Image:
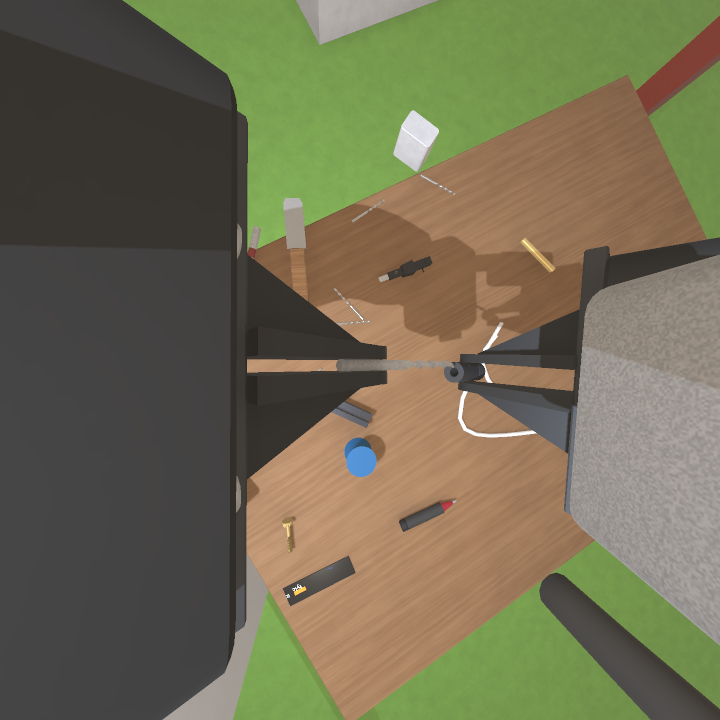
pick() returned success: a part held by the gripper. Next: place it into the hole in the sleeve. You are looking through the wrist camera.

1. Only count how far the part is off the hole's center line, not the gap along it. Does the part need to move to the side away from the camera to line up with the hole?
Yes
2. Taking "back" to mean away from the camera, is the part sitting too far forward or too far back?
too far forward
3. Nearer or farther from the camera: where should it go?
farther
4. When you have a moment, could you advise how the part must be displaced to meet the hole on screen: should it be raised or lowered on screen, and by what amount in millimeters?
Lowered, 3 mm
